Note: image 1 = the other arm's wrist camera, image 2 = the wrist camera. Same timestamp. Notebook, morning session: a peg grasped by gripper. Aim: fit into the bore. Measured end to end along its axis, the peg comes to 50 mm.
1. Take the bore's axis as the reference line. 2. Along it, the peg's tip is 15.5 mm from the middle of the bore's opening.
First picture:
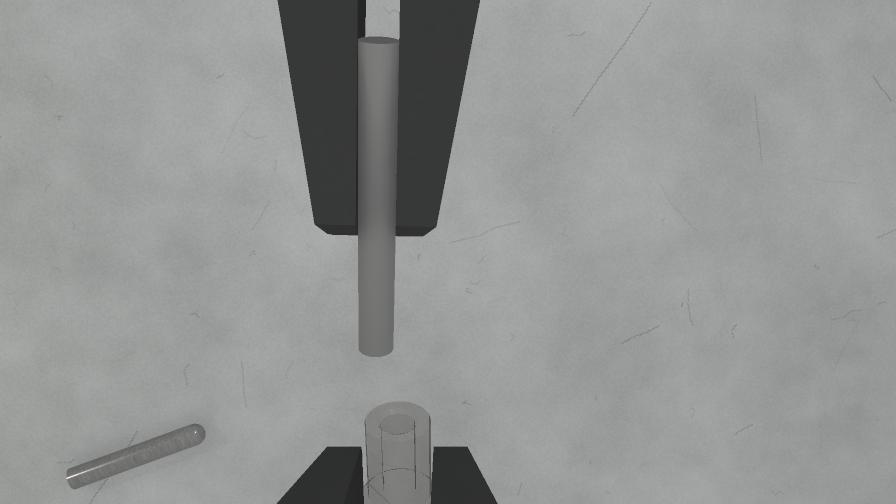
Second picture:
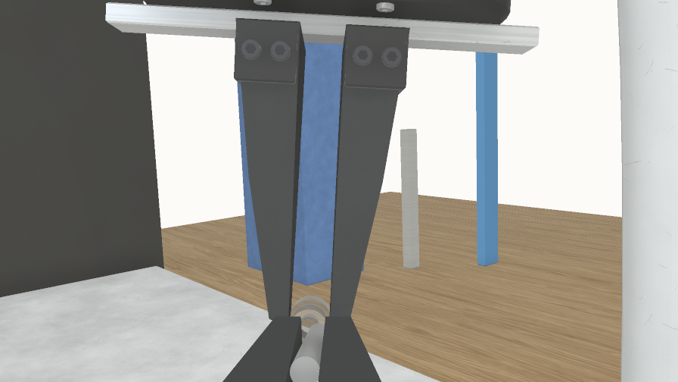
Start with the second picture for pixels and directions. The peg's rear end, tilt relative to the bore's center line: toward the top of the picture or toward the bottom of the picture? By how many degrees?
0°
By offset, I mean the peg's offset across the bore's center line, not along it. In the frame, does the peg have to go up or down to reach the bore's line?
It has to go down in the frame.
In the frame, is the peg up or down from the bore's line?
It's up from the line in the frame.
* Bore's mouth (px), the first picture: [397, 420]
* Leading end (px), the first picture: [375, 347]
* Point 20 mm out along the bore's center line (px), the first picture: [395, 321]
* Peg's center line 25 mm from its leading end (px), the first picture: [377, 208]
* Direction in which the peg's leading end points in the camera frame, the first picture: [-0.04, 0.91, 0.41]
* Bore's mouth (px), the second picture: [308, 329]
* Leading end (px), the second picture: [318, 334]
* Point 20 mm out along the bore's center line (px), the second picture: [306, 339]
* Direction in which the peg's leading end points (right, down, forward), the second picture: [0.02, 0.09, 1.00]
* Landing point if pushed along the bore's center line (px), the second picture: [319, 326]
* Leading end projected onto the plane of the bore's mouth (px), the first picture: [378, 423]
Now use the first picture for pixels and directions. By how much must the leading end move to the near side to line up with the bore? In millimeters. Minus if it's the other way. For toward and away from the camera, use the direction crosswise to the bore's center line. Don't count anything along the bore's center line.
-1
